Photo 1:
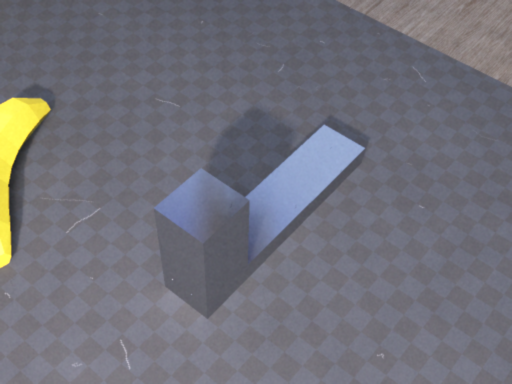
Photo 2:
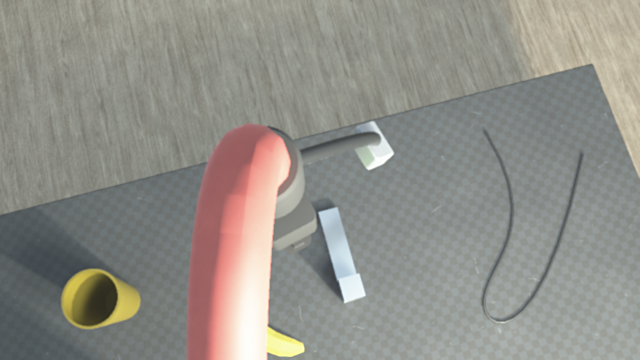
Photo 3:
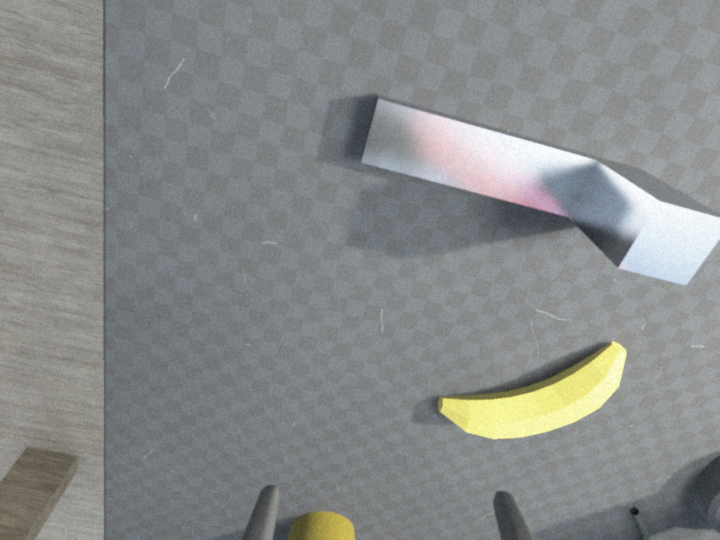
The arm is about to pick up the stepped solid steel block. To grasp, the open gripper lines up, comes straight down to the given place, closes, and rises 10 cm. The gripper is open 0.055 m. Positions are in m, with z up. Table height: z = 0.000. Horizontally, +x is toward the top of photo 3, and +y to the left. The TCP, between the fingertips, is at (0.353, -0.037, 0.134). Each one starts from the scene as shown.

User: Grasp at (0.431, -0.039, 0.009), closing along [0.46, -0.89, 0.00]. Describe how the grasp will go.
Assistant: It slips out as the fingers close.

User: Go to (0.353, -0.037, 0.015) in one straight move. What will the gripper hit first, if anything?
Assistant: Nothing

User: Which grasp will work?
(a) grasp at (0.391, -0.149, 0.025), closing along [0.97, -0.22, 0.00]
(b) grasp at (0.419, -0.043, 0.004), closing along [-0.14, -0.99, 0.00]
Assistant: (a)

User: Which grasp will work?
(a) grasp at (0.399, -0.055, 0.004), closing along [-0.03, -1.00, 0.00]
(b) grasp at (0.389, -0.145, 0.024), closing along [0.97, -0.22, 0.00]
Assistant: (b)

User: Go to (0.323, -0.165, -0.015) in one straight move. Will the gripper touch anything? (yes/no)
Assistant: yes
